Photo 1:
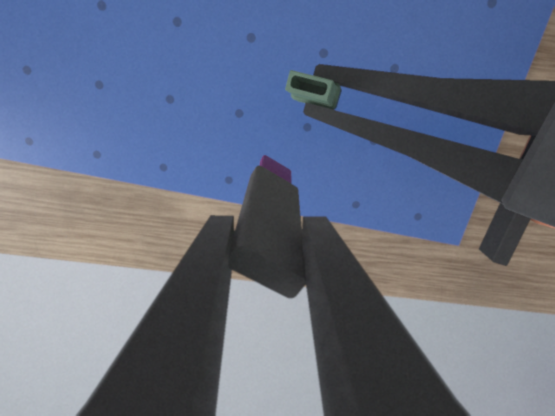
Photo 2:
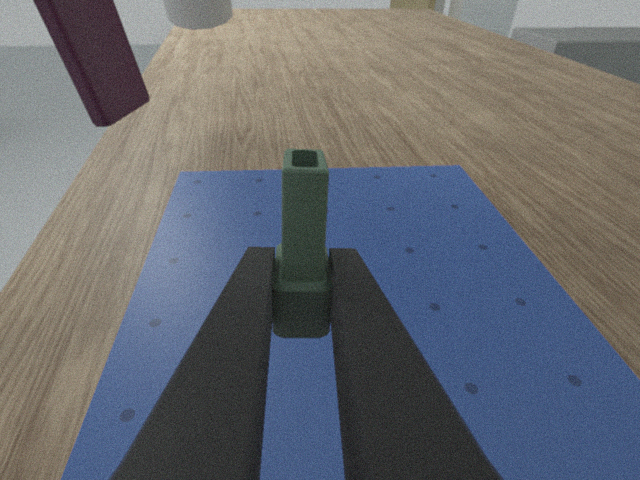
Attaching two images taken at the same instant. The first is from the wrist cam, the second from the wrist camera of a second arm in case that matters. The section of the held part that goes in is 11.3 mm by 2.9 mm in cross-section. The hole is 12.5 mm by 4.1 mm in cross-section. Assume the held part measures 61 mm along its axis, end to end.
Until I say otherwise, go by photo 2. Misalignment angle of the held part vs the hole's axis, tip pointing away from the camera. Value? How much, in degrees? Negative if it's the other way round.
+12
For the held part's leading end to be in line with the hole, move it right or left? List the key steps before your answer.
Tip at (124, 112), hole at (304, 158)
Gap along the axis ≈ 5.6 mm
Pushed straight in, it lands at (129, 149)
Its miss has a component of 174.3 px left
Scale that way ≈ 6.48 px/mm
Offset = 174.3 / 6.48 = 26.9 mm
=> Right
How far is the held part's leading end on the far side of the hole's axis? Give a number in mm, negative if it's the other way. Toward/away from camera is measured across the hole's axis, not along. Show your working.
Tip at (124, 112), hole at (304, 158)
Gap along the axis ≈ 5.6 mm
Pushed straight in, it lands at (129, 149)
Its miss has a component of 10.8 px away from the camera
Scale that way ≈ 1.33 px/mm
Offset = 10.8 / 1.33 = 8.1 mm
=> +8.1
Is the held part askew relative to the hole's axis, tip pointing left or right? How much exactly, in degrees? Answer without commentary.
Right, 12°
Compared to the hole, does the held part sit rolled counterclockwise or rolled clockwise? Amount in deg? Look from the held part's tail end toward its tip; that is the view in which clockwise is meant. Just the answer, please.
Clockwise, 18°
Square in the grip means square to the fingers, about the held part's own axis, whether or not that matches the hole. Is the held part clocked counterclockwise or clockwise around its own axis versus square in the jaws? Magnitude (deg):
Clockwise, 30°
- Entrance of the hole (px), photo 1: (308, 85)
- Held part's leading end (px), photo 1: (276, 165)
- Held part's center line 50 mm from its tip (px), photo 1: (269, 241)
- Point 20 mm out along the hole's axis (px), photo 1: (298, 76)
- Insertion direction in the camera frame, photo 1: [0.23, -0.22, 0.95]
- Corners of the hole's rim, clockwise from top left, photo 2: (292, 149), (316, 150), (319, 167), (291, 167)
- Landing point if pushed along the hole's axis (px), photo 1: (279, 164)
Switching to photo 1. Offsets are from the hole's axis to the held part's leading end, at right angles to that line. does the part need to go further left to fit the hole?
no
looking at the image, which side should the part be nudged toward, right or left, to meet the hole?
right
